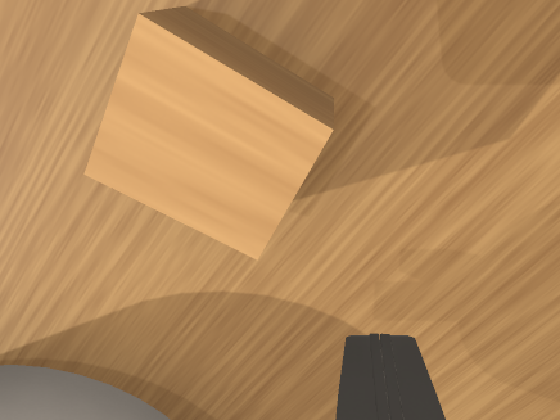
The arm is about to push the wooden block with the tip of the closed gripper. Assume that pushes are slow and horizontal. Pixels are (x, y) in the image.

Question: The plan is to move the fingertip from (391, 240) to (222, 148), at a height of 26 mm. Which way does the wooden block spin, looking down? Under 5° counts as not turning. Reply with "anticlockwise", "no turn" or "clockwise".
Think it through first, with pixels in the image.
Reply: In the image, it goes mostly left.
The center of mass is at (221, 132). Projected to the push's height, it's at (212, 143).
The push's line passes through the center of mass.
Pushing left, through the center of mass, slides it with almost no turn.
Answer: no turn
